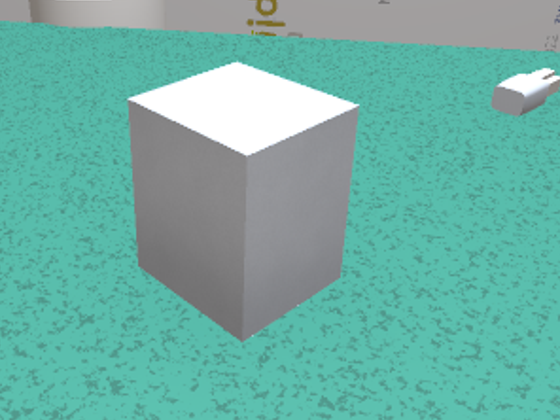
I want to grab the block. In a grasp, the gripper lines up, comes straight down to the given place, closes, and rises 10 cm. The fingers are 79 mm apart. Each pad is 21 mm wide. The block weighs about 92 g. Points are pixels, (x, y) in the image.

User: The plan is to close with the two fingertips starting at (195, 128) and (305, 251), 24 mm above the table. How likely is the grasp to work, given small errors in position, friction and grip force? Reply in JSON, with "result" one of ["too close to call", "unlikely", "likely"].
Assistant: {"result": "too close to call"}
